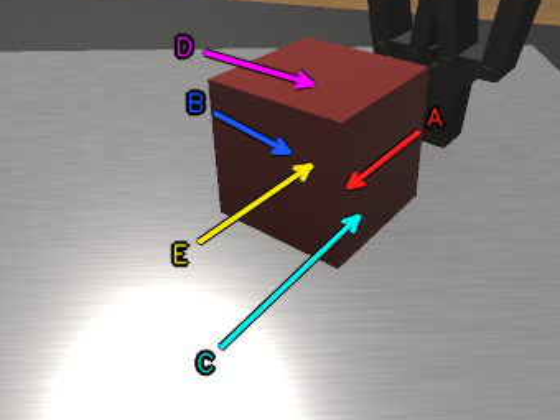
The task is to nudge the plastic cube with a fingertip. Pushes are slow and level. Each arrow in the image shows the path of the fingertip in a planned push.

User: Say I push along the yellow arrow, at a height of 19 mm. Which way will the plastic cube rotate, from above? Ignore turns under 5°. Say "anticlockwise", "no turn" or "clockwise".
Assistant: no turn
